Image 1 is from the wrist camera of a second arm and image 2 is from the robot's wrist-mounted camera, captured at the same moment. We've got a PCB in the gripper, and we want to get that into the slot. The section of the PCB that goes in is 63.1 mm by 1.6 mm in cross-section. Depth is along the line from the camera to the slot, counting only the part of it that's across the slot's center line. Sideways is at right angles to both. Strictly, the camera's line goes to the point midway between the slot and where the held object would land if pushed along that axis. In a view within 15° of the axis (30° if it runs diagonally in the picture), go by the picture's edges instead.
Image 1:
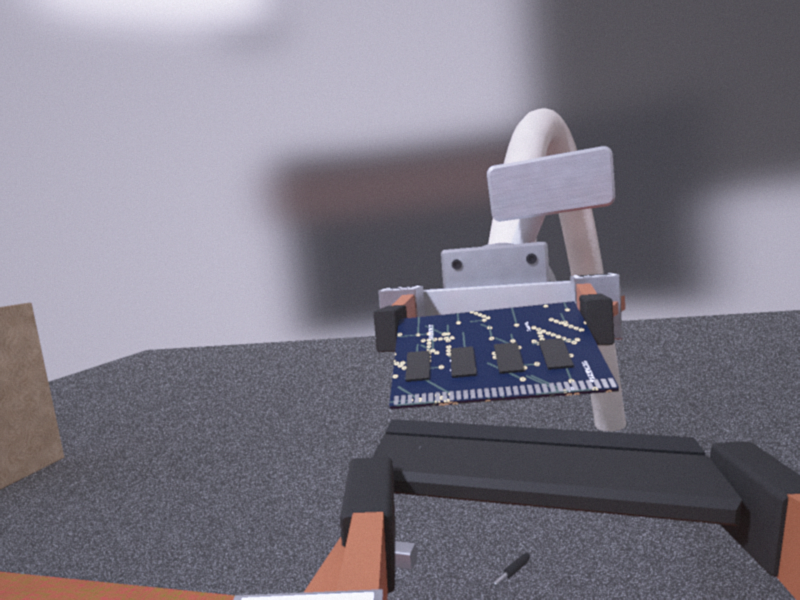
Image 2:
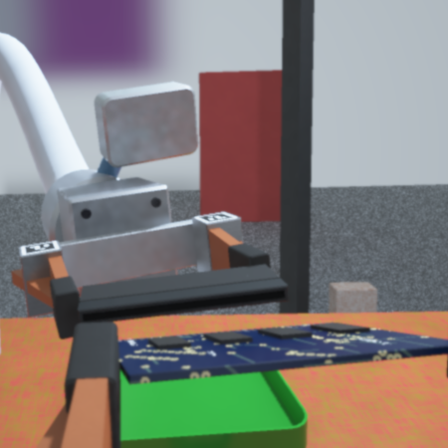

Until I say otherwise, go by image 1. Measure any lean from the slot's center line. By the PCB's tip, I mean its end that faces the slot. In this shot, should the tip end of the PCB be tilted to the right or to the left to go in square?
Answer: It should be tilted to the left.
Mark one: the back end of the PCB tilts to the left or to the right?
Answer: left
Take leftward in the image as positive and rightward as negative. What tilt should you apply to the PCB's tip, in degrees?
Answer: 7°
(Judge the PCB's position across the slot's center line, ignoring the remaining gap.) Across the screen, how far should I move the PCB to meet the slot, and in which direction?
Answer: 7.5 mm to the right
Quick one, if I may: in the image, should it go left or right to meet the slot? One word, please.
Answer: right
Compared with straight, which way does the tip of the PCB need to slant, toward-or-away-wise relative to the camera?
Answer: Toward the camera
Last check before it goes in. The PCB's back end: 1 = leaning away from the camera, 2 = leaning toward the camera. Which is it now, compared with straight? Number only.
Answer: 2
